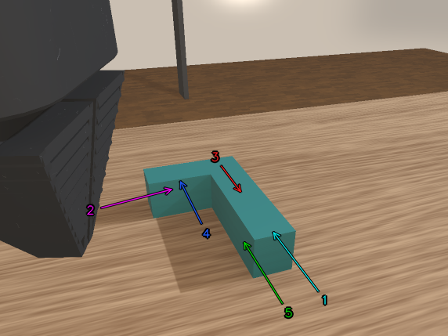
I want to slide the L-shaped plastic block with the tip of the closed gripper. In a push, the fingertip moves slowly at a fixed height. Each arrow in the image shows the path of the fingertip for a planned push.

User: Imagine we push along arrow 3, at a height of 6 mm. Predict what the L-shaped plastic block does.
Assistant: It slides, and turns clockwise by about 20° (seen from above).
